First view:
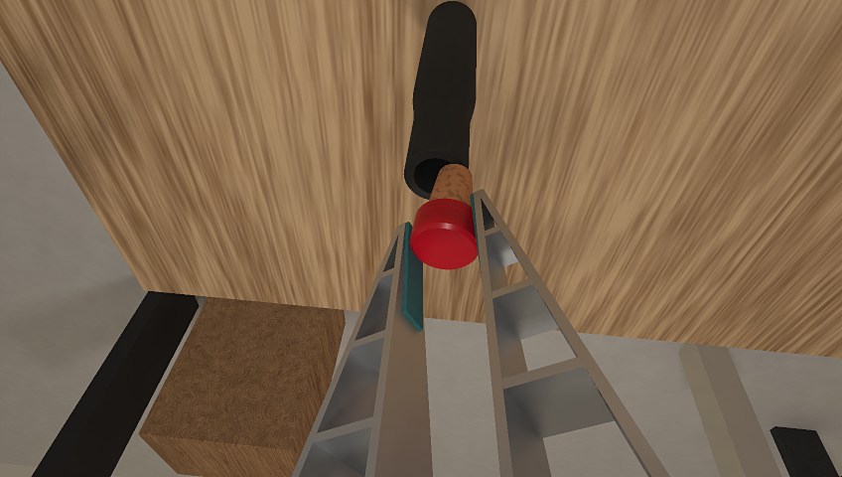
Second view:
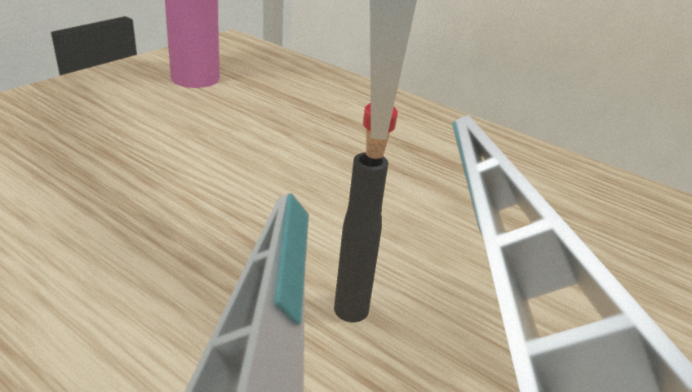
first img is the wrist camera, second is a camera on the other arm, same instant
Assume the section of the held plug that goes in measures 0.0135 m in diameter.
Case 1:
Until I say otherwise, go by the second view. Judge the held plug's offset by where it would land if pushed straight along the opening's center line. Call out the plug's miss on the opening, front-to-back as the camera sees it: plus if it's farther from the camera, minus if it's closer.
+6.0 mm
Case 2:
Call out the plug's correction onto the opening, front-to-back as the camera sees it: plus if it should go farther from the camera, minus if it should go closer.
-6.0 mm
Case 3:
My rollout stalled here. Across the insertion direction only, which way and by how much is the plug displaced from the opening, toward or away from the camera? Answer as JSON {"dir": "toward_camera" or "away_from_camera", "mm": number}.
{"dir": "away_from_camera", "mm": 6.0}
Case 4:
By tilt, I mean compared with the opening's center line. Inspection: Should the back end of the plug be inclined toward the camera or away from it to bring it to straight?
The back end should be inclined 5° away from the camera.
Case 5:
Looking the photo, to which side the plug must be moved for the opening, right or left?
Left
